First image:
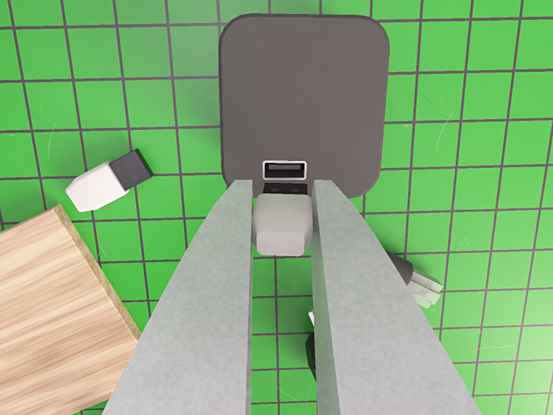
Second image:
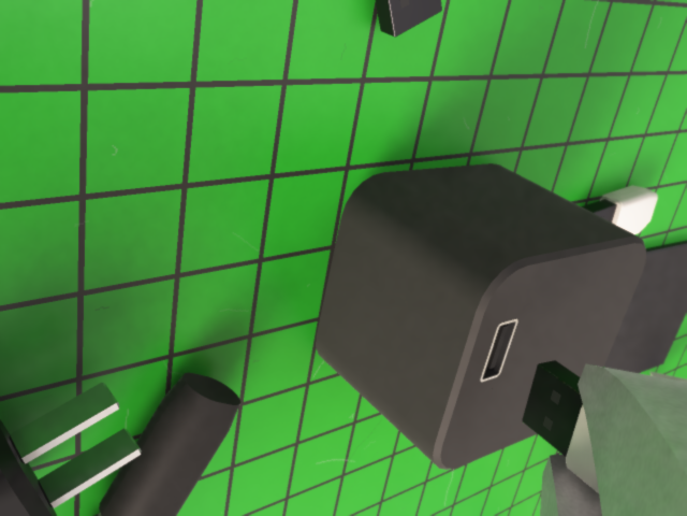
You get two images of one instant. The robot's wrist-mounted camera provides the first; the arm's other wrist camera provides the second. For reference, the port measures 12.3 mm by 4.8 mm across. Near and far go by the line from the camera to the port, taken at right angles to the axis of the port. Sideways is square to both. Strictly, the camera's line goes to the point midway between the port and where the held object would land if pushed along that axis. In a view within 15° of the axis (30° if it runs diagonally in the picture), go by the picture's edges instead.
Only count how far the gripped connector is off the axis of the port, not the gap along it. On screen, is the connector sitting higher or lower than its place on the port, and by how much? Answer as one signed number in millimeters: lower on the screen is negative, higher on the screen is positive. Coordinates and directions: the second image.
-1.6 mm

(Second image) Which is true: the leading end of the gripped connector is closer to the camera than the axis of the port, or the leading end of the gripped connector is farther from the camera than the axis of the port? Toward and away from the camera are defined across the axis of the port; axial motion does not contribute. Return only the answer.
Closer

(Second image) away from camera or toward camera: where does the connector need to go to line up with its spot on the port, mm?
away from camera, 2.5 mm

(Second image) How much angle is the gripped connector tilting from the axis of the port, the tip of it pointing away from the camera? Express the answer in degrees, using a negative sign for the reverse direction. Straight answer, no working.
8

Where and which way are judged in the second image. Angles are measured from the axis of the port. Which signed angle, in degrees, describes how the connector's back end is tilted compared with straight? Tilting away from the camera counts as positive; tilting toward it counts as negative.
-8°
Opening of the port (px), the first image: [284, 170]
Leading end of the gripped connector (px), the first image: [285, 190]
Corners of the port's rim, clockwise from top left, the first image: [264, 162], [304, 162], [304, 178], [264, 178]
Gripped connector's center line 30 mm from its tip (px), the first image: [280, 240]
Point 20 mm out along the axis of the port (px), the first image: [287, 186]
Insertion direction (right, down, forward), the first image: [-0.03, -0.29, 0.96]
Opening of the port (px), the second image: [498, 350]
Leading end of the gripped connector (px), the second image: [537, 390]
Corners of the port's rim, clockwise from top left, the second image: [499, 325], [516, 320], [498, 374], [481, 379]
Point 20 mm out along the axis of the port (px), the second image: [583, 412]
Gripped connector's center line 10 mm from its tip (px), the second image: [579, 422]
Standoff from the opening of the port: 12.2 mm
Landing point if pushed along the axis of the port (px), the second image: [488, 353]
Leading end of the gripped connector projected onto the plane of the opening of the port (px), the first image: [284, 180]
